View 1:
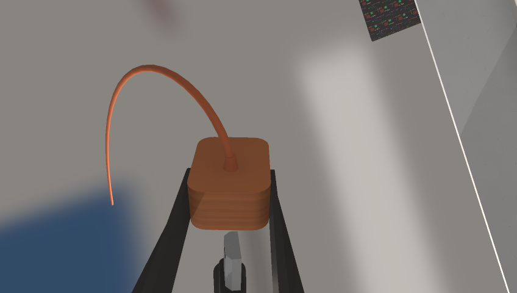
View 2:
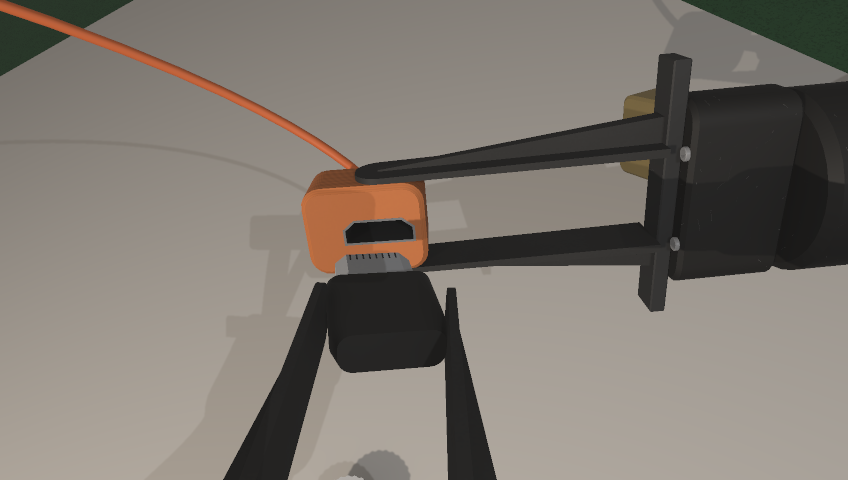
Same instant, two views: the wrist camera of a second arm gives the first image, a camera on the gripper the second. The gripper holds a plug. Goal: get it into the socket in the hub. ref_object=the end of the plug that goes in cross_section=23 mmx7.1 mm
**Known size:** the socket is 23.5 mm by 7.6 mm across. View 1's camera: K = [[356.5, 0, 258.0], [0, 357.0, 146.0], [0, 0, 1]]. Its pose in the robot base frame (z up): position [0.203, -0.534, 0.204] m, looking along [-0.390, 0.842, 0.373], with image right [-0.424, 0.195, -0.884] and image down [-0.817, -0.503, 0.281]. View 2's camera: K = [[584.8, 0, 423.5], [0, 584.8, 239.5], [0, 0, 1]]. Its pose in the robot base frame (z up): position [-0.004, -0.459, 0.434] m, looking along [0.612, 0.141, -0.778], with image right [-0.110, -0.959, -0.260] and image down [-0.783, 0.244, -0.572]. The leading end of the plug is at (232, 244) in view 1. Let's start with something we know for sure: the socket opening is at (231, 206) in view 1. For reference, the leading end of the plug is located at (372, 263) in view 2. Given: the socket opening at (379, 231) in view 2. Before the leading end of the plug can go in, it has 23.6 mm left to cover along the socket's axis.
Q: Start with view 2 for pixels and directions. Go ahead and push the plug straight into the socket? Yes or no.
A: No. Swing the plug's rear end 11 deg left and 4 deg away from the camera, pivoting on its tip. Roll it 7 deg counterclockwise, as seen from its rear end. Then guide it straight in.
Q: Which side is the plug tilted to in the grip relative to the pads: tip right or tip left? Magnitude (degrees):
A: Left, 11 deg
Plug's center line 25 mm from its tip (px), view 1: (231, 286)
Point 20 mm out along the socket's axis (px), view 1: (232, 239)
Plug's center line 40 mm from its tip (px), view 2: (388, 333)
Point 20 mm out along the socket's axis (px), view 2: (373, 258)
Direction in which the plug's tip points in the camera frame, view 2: [-0.18, -0.40, 0.90]
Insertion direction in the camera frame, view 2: [0.01, -0.44, 0.90]
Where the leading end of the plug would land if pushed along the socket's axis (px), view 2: (378, 231)
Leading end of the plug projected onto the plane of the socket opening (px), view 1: (231, 206)
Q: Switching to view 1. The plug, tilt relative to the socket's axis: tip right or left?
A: Right
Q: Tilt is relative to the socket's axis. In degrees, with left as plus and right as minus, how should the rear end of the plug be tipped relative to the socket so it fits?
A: -2°
